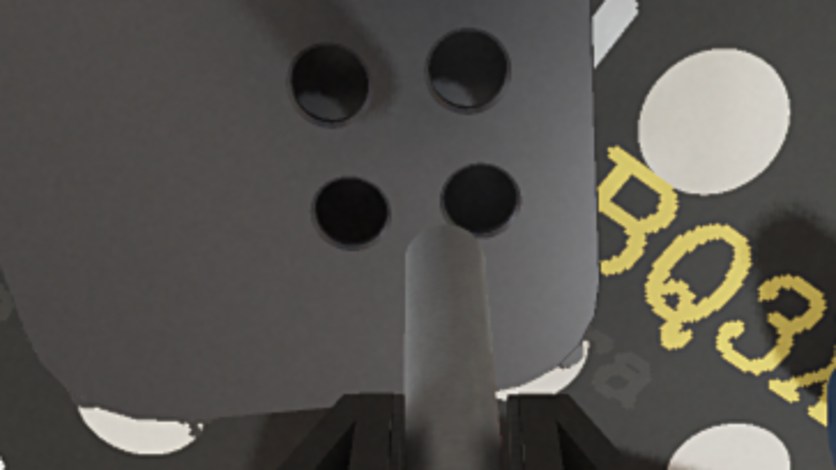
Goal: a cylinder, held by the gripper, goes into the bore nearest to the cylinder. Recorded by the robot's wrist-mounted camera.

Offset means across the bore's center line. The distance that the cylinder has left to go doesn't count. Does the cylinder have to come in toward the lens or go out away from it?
out

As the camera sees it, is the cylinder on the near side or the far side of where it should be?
the near side

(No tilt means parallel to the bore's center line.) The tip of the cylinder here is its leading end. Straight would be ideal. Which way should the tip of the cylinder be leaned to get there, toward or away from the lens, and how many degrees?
Away from the lens, 2°

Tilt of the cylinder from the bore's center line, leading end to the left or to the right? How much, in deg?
left, 1°

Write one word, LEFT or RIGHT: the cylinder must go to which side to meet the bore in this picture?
RIGHT

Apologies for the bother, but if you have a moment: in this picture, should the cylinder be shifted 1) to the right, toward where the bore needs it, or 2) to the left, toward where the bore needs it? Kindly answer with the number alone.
1

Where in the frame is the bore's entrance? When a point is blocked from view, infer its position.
(480, 201)

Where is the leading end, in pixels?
(444, 260)

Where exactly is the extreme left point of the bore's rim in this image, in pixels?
(443, 202)

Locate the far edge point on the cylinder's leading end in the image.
(446, 294)

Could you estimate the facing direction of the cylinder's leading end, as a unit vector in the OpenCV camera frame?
[-0.03, -0.65, 0.76]

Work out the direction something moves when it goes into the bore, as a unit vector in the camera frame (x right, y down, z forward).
[-0.01, -0.63, 0.78]

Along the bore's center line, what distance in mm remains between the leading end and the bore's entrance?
24 mm

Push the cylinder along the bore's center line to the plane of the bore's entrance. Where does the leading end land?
(444, 182)
